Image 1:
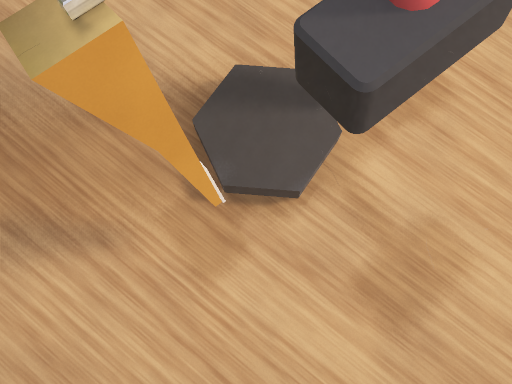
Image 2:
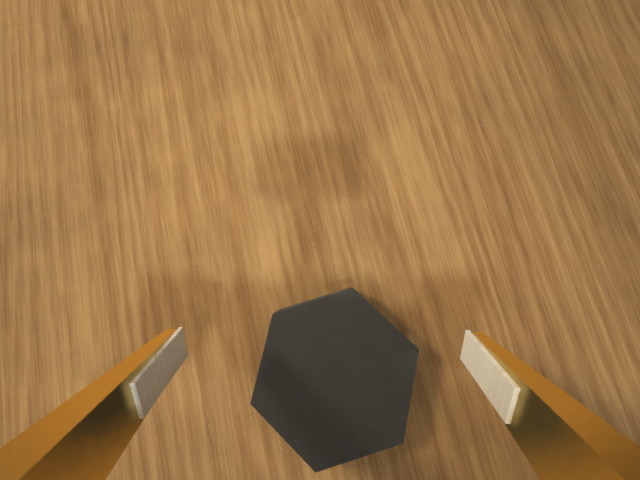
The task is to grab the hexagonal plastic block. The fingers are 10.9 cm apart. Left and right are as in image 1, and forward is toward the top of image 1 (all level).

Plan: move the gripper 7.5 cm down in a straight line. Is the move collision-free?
No.
